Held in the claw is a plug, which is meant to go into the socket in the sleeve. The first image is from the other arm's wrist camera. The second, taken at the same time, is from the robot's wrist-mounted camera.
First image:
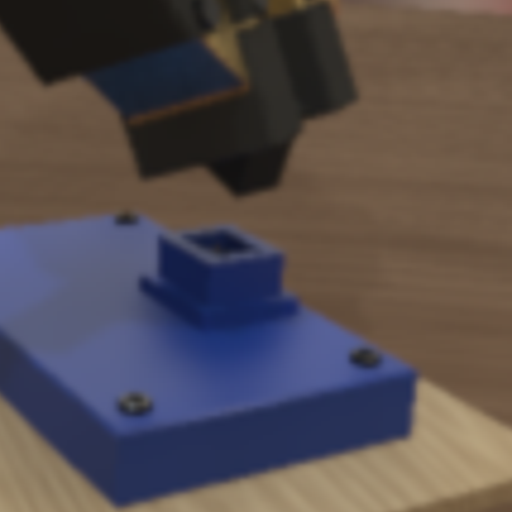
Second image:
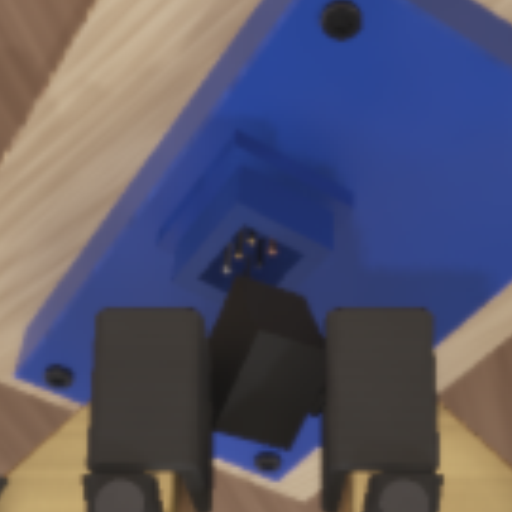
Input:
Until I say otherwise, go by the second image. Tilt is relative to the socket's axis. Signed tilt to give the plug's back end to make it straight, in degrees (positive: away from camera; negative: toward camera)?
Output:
+20.2°

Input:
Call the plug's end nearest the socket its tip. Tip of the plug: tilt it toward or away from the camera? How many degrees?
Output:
Toward, 20.2°

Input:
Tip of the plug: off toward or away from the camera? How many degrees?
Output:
Away, 20.2°

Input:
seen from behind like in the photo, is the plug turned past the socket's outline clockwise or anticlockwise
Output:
anticlockwise

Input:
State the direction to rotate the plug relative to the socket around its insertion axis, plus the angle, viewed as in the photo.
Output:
clockwise, 7.8°

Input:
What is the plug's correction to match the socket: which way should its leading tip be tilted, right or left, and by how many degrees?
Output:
Right, 11.1 degrees

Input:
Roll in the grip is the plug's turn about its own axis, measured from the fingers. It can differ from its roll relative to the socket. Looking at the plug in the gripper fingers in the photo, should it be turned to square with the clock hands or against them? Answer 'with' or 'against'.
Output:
against

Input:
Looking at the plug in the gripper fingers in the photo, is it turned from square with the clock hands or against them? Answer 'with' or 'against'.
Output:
with

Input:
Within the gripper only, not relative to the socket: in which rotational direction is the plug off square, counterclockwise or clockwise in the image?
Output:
Clockwise

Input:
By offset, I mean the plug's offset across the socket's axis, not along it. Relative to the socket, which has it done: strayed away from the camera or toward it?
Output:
toward

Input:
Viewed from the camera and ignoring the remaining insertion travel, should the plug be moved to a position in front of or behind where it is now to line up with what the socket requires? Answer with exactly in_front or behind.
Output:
behind

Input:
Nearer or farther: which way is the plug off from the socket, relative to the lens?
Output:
Nearer
